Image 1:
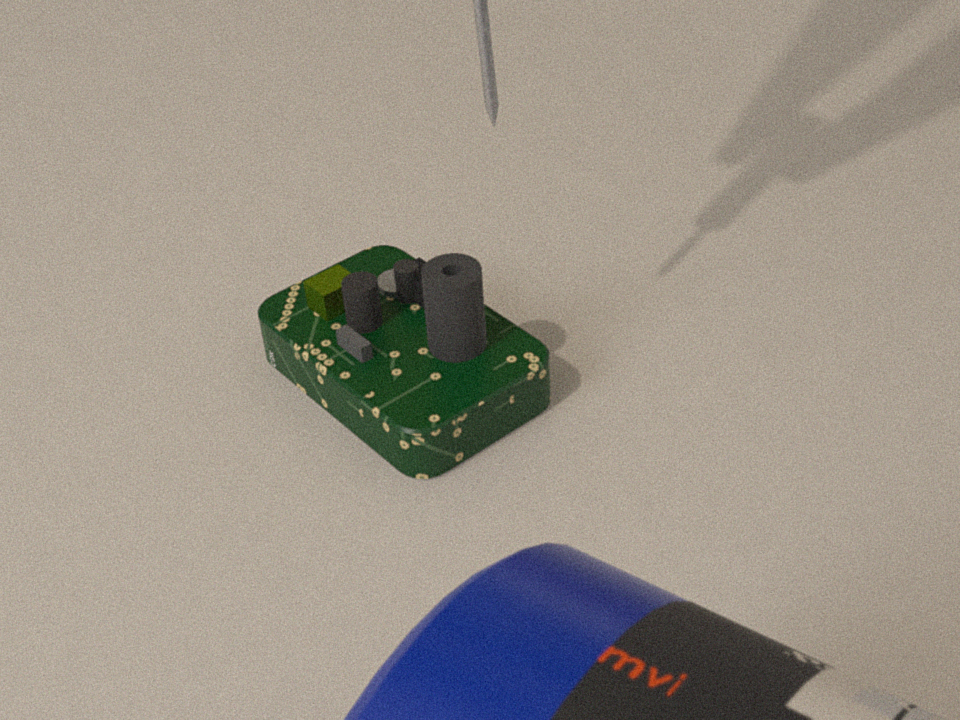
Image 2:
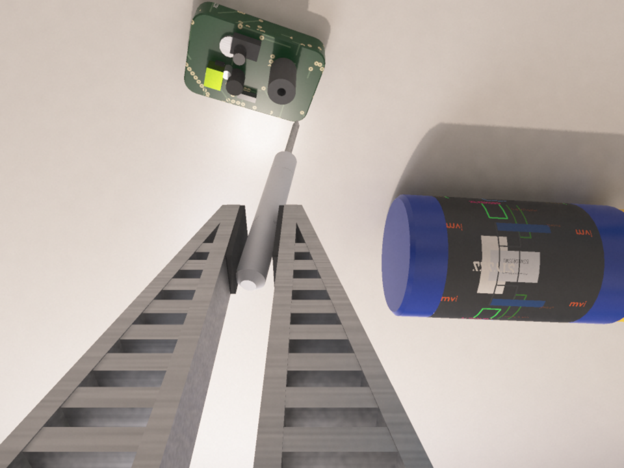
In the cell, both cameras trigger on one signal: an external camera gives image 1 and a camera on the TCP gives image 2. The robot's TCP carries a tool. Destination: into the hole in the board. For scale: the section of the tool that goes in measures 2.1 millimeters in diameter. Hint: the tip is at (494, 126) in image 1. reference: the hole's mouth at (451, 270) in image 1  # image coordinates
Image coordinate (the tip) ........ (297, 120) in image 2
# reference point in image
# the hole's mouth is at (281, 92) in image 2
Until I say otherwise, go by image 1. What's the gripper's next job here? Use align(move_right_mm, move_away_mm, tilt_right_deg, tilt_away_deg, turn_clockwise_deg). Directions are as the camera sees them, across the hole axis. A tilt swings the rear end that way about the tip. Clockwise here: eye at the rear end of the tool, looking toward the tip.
align(-8.4, -0.9, 3, -8, 0)
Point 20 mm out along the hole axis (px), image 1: (443, 166)
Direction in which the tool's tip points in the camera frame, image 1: [0.11, 0.85, 0.52]
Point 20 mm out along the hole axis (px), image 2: (278, 123)
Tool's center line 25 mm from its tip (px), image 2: (284, 165)
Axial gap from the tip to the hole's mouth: 26.1 mm
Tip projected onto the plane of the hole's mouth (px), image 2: (299, 78)
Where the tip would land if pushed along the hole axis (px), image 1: (501, 263)
